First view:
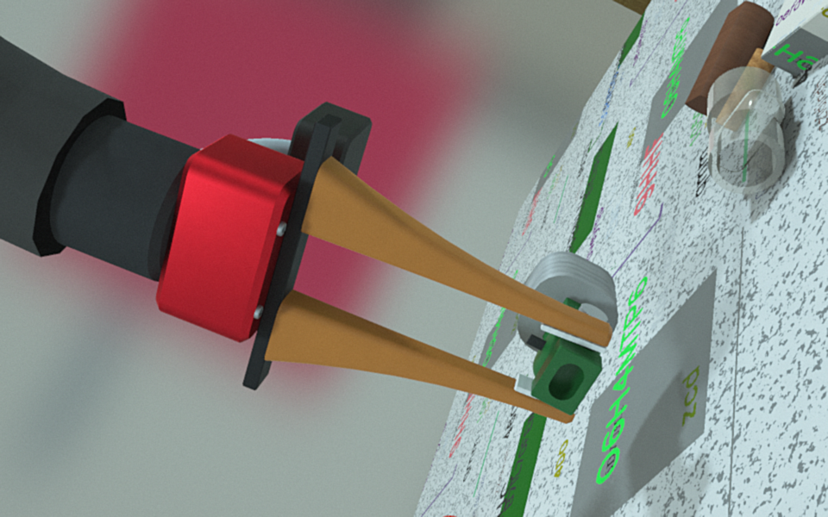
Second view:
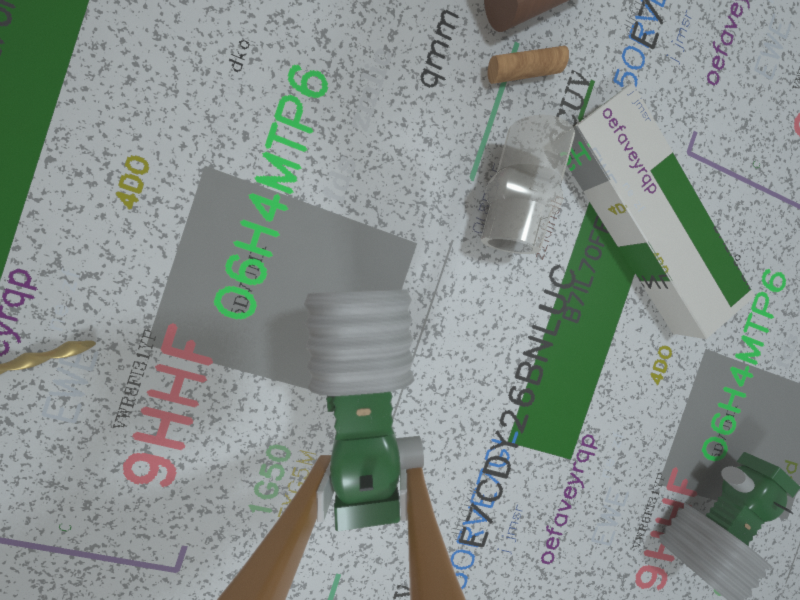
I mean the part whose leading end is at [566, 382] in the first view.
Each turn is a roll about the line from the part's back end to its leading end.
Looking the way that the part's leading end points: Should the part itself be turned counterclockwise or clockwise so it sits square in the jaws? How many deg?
Clockwise, 8°
